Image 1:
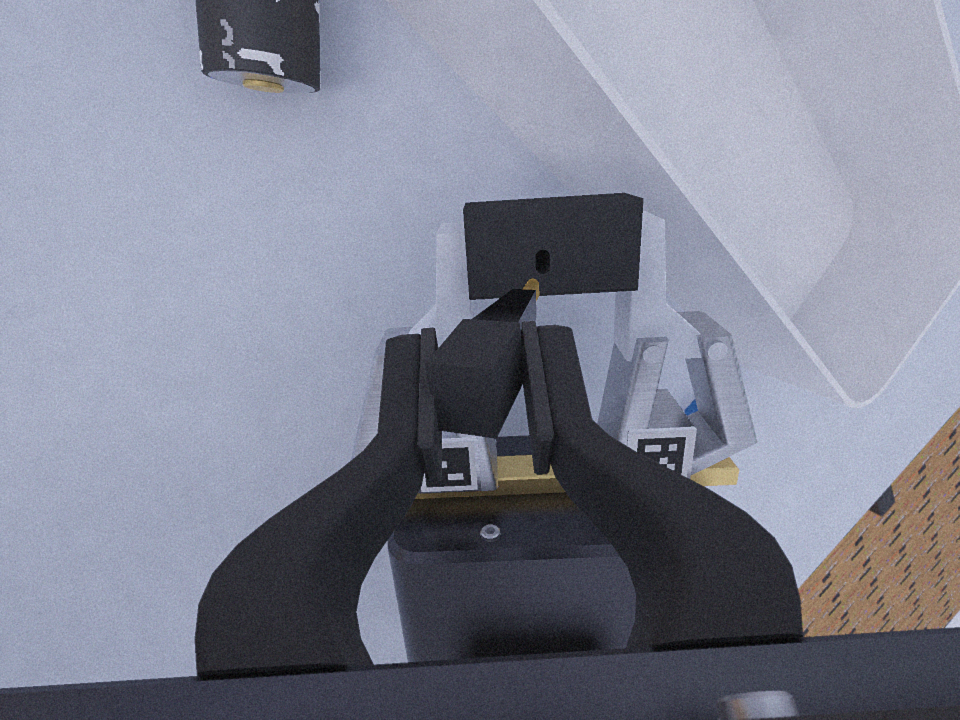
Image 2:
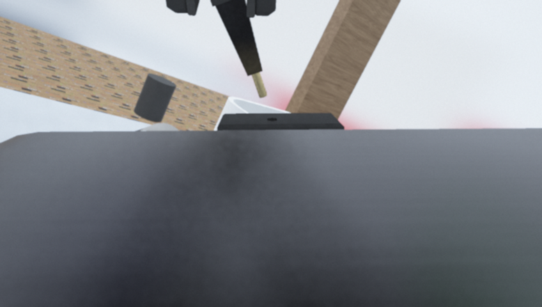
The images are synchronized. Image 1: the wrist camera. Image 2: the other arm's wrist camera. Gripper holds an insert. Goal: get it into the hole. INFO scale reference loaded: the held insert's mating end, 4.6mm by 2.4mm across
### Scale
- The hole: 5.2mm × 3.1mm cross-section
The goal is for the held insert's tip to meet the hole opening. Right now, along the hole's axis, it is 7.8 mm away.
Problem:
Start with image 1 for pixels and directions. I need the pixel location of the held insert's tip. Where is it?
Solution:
(533, 289)

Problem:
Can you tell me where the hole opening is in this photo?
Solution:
(542, 261)

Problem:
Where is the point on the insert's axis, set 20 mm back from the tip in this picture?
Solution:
(506, 331)

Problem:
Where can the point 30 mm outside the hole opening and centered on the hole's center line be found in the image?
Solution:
(563, 300)

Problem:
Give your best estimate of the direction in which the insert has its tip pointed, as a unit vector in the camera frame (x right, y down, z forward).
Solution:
[0.32, -0.48, 0.82]

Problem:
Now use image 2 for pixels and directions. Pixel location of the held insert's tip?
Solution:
(263, 95)

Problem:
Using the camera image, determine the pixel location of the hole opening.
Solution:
(272, 119)

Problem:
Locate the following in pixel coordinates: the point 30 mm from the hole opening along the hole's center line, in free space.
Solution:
(272, 16)

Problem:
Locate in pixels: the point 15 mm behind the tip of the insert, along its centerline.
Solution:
(246, 45)

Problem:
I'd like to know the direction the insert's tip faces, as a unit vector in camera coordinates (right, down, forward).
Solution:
[0.31, 0.87, 0.37]

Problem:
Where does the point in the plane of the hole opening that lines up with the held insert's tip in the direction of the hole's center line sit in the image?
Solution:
(263, 121)

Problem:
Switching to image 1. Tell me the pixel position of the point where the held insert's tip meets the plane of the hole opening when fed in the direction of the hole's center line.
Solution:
(530, 279)

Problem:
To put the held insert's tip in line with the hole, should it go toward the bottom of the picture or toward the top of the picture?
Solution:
up

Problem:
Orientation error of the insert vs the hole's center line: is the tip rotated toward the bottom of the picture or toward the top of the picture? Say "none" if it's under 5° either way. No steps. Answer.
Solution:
up

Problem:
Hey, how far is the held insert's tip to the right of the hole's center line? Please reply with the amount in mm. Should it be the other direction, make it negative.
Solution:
-2.5

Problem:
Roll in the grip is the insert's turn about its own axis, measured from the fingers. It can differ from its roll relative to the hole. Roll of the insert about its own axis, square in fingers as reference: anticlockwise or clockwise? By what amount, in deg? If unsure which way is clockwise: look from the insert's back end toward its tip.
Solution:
1° anticlockwise

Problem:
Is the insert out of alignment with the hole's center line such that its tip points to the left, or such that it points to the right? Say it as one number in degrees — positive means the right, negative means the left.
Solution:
18
